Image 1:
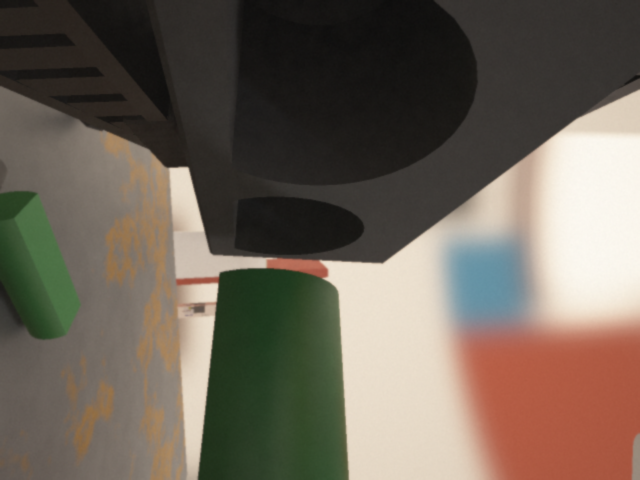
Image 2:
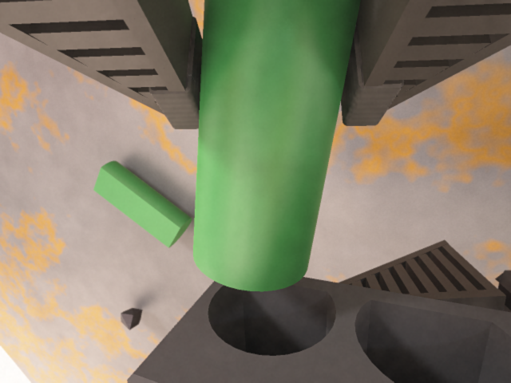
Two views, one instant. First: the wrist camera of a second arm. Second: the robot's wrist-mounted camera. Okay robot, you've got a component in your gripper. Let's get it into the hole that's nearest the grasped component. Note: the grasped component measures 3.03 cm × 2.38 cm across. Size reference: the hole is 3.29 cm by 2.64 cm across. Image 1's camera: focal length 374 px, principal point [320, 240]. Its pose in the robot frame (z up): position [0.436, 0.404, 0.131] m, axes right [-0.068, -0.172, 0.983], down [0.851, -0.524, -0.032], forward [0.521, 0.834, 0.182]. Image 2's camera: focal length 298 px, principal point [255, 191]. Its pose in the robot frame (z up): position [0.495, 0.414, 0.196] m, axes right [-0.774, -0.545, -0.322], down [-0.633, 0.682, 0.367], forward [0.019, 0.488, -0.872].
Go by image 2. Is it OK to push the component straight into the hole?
No. Swing the component's back end 9° left and 3° farther from the camera, pivoting on its tip. Move the component 5 mm right and 5 mm closer to the camera. Then guide it straight in.
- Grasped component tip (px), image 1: [266, 297]
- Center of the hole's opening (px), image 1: [283, 231]
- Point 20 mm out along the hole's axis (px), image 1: [280, 332]
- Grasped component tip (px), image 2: [251, 253]
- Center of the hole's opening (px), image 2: [271, 304]
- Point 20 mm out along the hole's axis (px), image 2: [268, 234]
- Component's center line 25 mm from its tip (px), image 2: [262, 162]
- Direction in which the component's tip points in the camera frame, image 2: [-0.11, 0.94, 0.34]
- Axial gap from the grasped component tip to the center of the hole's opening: 12 mm
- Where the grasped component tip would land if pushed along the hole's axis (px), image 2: [253, 294]
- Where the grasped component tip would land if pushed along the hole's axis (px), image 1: [268, 240]
